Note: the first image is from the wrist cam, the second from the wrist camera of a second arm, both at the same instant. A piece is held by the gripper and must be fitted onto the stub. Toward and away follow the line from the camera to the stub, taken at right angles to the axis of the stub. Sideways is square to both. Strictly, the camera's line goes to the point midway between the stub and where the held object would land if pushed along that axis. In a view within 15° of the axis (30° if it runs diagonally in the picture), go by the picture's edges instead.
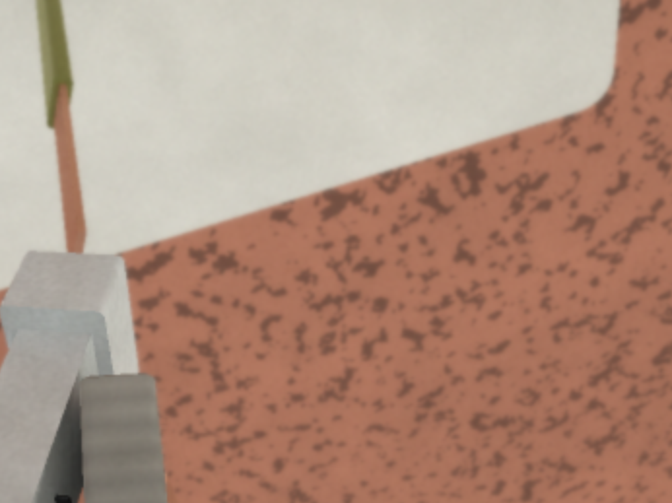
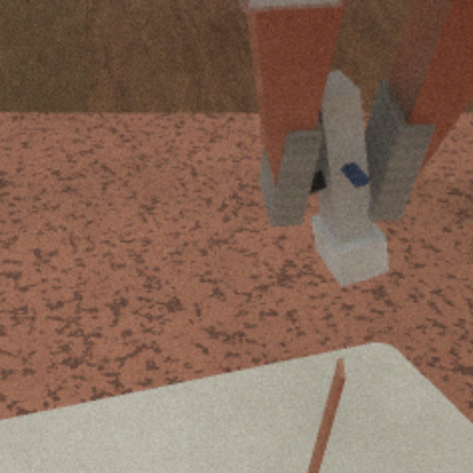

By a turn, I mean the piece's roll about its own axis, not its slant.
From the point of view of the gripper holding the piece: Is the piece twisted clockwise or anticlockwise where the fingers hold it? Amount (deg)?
Anticlockwise, 6 degrees
